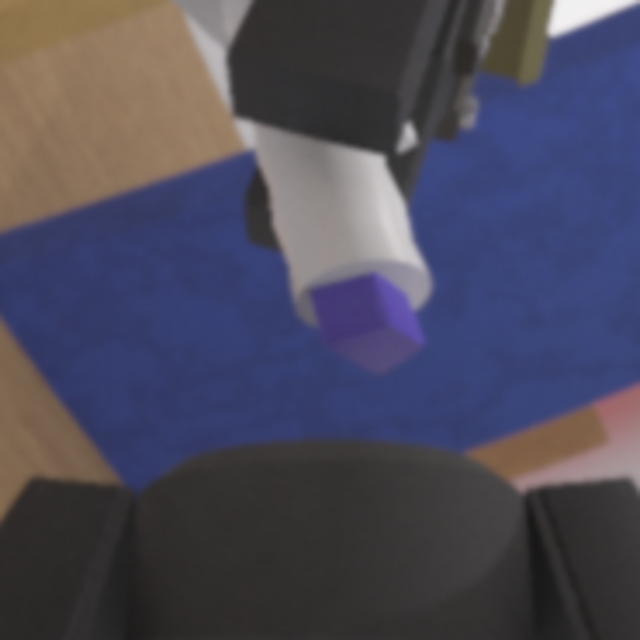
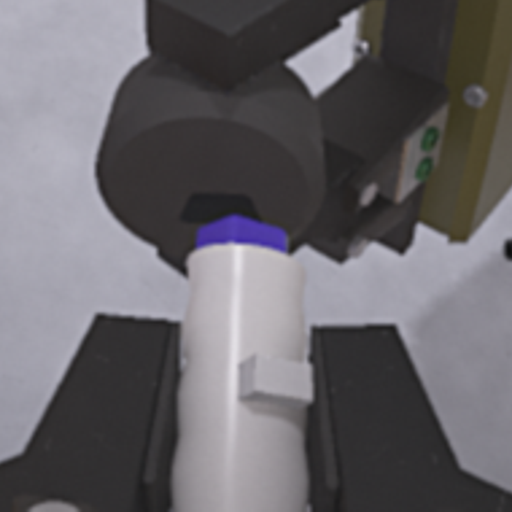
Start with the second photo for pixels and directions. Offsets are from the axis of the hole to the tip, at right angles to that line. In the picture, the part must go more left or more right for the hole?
More left
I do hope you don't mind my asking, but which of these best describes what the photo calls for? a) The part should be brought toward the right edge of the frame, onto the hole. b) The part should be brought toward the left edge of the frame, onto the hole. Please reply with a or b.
b
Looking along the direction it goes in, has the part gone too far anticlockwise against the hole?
No
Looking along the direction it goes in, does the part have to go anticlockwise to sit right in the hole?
Yes
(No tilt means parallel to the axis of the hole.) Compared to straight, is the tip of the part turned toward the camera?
Yes
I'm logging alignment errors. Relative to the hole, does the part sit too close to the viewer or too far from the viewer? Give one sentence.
It sits too close to the viewer.
